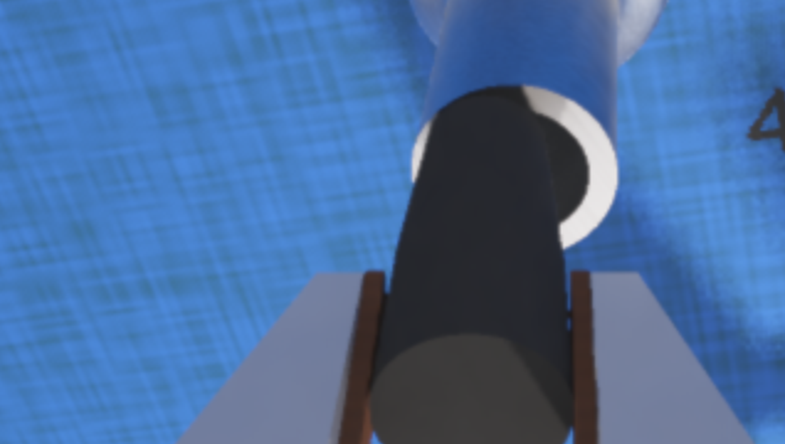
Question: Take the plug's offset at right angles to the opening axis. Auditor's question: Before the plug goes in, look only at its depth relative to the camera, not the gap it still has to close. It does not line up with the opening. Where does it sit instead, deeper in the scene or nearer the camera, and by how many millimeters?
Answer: Nearer the camera, 3.2 mm
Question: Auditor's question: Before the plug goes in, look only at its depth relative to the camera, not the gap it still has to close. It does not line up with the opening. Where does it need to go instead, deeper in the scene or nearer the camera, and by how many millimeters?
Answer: Deeper in the scene, 3.2 mm
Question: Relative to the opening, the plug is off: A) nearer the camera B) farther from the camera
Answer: A
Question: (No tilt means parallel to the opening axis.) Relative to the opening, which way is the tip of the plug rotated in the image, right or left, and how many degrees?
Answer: Left, 3 degrees
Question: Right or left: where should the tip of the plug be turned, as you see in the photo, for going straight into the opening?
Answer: right
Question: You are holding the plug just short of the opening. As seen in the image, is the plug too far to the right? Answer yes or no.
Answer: No
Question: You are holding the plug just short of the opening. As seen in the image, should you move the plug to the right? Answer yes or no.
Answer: Yes
